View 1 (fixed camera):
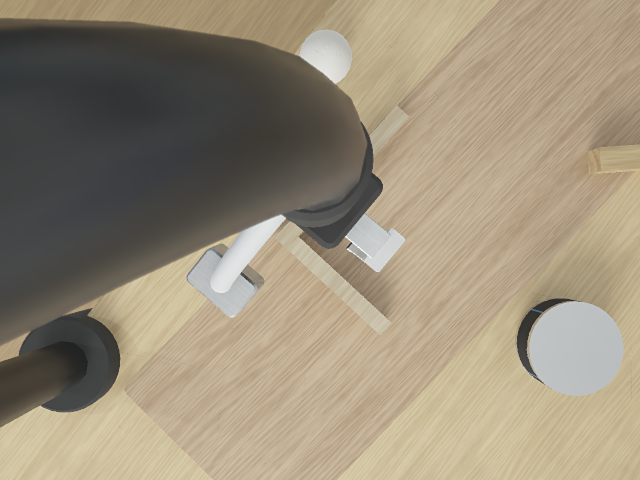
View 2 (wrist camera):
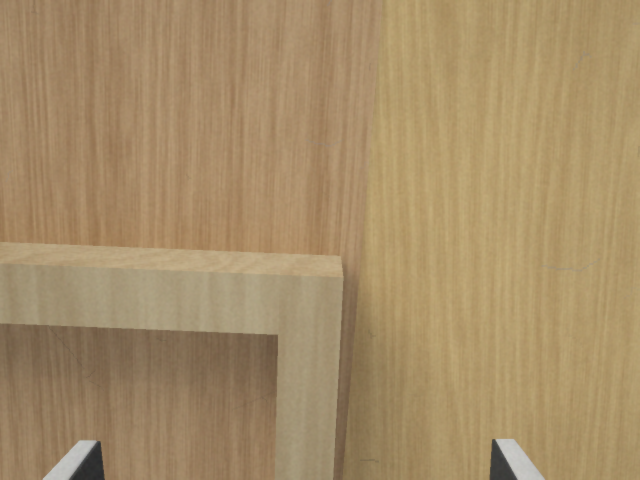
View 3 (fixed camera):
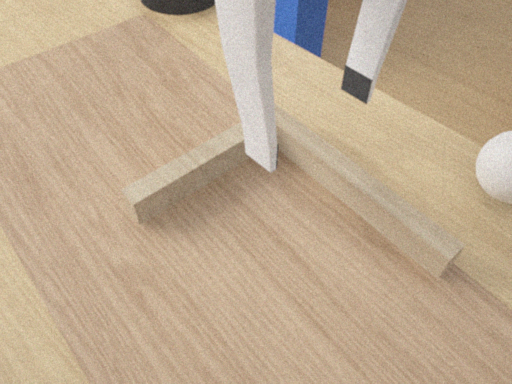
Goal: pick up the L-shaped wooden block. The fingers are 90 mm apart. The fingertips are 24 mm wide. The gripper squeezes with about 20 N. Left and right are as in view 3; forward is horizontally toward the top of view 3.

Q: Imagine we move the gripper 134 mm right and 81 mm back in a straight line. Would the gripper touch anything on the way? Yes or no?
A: Yes
